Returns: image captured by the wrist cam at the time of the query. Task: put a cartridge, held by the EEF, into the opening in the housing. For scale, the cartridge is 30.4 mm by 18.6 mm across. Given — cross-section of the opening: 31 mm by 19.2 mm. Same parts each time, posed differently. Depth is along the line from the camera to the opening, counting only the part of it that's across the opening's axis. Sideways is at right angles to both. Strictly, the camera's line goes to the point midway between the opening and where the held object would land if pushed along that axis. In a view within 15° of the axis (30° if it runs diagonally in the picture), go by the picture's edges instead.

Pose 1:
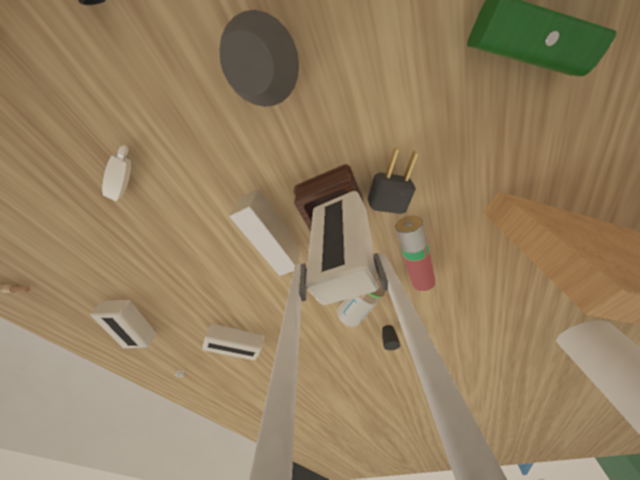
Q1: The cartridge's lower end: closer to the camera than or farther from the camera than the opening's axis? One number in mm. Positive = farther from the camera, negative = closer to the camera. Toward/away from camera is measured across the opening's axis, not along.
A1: -3

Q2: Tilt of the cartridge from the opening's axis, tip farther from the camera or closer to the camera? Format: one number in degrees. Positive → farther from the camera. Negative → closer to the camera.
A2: -5

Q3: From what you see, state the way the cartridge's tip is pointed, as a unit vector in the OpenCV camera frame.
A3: [0.03, -0.68, 0.73]

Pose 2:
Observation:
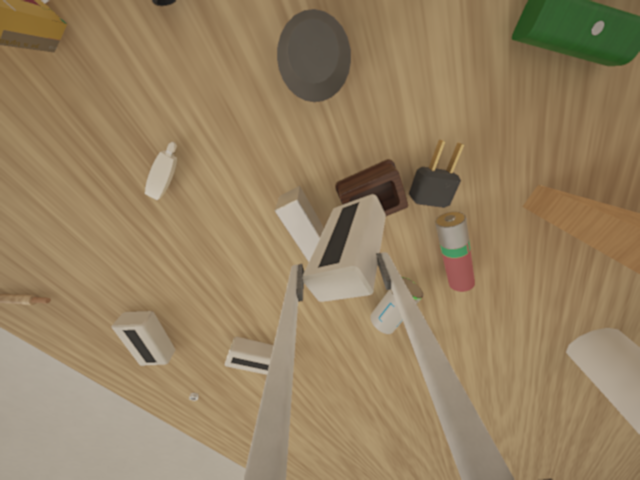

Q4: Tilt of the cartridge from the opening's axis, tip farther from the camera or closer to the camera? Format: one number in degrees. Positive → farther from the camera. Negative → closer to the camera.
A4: -1

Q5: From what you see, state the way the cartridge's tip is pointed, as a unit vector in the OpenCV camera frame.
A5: [0.27, -0.64, 0.72]
